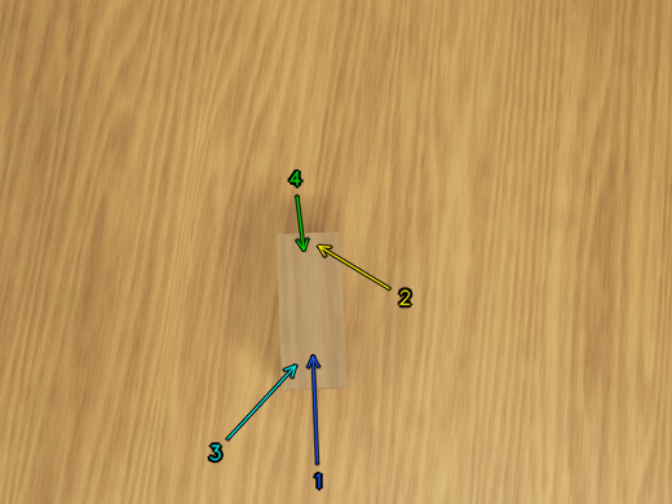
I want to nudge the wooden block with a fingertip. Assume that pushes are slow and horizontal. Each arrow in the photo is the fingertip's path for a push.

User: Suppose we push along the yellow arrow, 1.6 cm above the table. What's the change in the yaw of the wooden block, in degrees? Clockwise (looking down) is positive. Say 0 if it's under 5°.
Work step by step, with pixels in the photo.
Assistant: The push goes from [389, 288] to [318, 246].
In the photo, it goes mostly left.
The center of mass is at [311, 314].
The push's line passes above the center of mass.
Pushing left, above the center of mass, turns it counterclockwise.
Answer: -25
